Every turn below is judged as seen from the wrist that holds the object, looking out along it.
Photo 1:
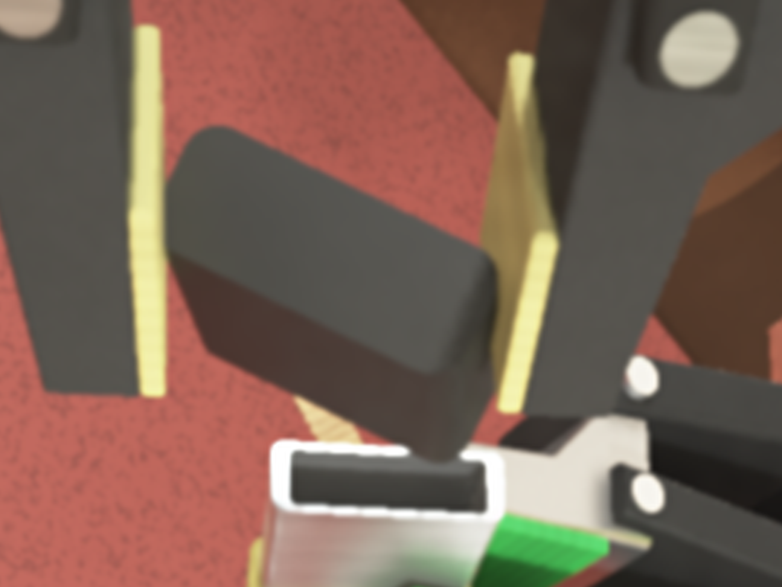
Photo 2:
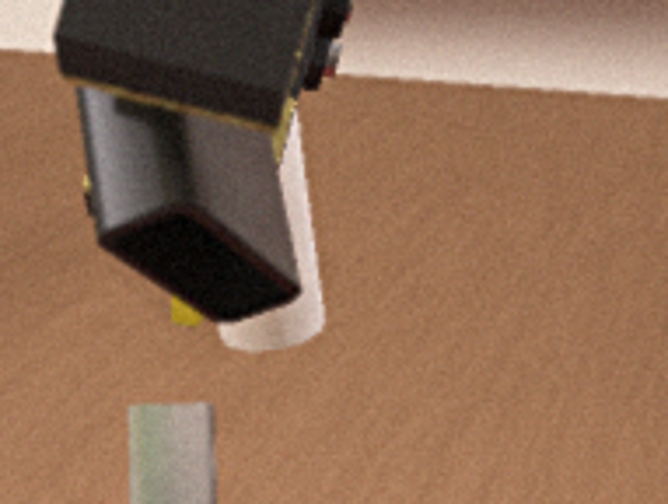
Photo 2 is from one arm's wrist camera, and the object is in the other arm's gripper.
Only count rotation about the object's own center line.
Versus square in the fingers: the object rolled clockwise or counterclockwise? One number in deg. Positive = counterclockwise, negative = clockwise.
-27

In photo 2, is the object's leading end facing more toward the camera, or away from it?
Toward

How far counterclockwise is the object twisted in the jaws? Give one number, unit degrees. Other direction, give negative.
-27
